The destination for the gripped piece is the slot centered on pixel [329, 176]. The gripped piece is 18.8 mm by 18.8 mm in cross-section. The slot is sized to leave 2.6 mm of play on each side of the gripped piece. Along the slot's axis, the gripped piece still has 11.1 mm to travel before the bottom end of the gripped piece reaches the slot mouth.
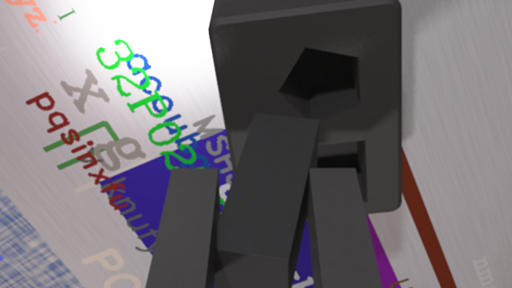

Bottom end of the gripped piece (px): (286, 141)
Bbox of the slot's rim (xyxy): [289, 140, 367, 209]
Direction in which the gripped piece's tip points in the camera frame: [0.20, -0.72, 0.67]
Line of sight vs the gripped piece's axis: 42°
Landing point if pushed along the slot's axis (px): (285, 123)

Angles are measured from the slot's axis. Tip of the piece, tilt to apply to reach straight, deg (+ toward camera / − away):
-10°

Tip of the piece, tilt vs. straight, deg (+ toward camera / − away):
10°

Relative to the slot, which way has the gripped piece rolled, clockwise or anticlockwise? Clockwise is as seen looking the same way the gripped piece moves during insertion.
Clockwise

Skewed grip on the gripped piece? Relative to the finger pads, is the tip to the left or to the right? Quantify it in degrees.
Right, 11°

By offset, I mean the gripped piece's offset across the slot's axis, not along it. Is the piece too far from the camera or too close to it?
Too close to the camera, by 21 mm.

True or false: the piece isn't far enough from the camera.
True

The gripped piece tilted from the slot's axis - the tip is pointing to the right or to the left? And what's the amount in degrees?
Right, 13°

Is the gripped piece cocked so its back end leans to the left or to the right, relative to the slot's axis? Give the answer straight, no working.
Left

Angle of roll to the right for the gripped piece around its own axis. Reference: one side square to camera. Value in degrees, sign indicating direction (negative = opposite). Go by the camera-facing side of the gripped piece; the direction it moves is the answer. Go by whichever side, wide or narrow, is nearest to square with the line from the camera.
-11
